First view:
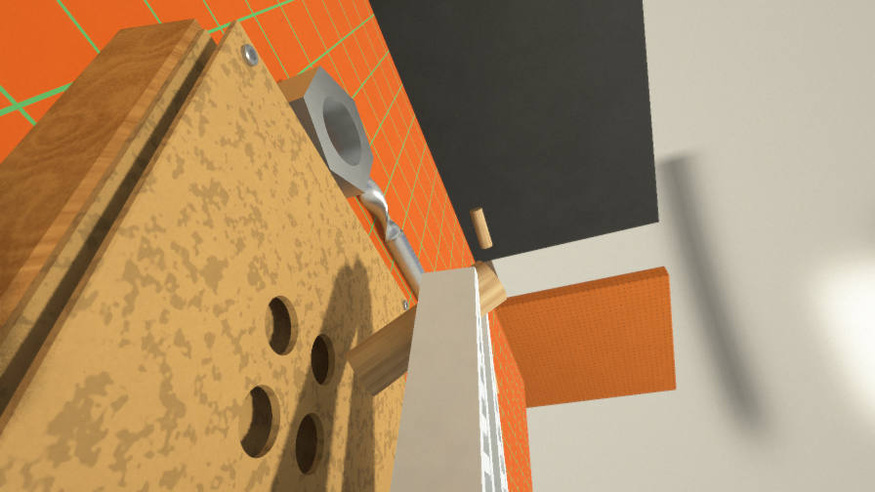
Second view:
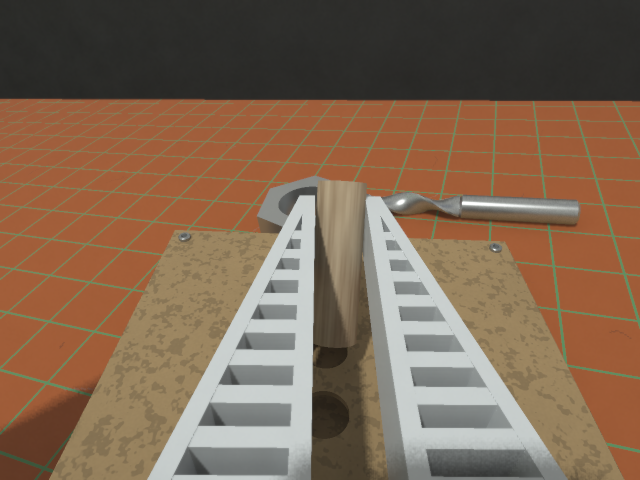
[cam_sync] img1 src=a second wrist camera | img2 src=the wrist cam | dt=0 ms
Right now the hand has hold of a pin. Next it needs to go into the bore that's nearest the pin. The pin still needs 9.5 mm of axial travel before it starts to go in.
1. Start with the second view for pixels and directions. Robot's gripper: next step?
Tilt the pin's rear end 33.3 degrees towards the camera, pivoting on its tip. Move the pin 2 mm left and 4 mm away from the camera. Then guide it straight in.

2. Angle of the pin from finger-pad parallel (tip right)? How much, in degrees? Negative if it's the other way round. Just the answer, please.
-2.6
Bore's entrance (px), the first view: (323,359)
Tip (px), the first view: (359,374)
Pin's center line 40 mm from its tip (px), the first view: (487,283)
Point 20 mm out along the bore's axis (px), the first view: (399,350)
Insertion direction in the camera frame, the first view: [-0.97, 0.15, 0.18]
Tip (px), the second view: (332,340)
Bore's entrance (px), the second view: (325,349)
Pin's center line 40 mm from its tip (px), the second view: (342,187)
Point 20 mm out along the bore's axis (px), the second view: (327,299)
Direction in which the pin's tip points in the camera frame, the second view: [-0.06, 1.00, 0.07]
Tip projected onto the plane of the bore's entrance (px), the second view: (331,362)
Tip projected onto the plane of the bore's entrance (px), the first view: (324,378)
